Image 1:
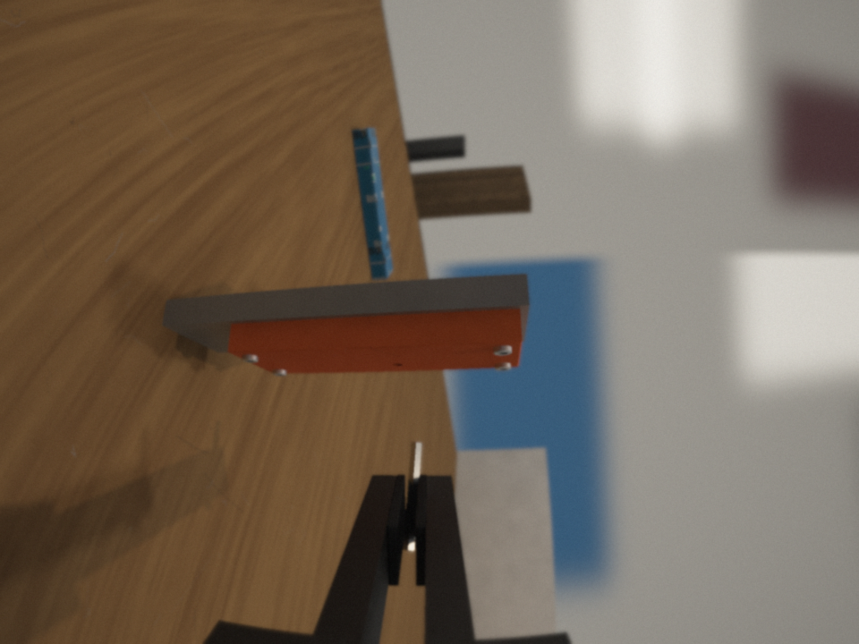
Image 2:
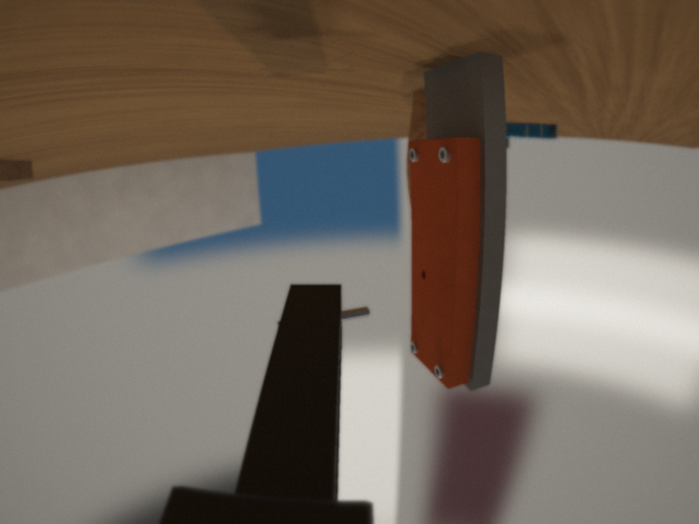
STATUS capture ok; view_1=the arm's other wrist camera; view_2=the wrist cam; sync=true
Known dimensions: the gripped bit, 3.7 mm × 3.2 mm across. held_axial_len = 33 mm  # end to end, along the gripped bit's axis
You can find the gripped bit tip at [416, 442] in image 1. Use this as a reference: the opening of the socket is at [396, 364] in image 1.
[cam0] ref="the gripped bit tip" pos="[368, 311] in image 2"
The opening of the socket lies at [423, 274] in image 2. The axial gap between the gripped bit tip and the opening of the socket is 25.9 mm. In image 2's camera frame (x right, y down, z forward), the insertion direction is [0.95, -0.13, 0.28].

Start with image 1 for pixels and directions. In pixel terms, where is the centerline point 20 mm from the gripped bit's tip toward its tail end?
[411, 508]
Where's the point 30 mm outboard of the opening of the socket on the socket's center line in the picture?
[395, 456]
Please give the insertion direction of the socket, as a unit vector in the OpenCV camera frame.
[0.00, -0.95, 0.31]
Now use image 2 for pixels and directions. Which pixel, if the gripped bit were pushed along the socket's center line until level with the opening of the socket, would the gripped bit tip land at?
[431, 299]
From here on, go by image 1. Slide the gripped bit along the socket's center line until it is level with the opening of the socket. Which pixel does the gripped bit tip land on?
[417, 359]
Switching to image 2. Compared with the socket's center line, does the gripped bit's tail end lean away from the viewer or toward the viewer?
Toward
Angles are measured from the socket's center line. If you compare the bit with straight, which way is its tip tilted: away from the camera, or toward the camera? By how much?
Away from the camera, 7 degrees
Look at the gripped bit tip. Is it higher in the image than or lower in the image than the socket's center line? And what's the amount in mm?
10.0 mm lower
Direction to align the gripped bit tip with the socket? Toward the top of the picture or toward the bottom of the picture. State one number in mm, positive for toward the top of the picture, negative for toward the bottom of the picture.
10.0
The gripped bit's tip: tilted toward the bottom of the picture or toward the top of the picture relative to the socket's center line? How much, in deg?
0°
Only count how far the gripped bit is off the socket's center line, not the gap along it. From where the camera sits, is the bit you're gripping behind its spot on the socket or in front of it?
In front
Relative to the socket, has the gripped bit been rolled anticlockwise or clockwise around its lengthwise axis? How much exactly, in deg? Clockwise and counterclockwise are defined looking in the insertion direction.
Unclear from this view: probably between 29° clockwise and 6° anticlockwise. I'd look again from closer, or from another side.
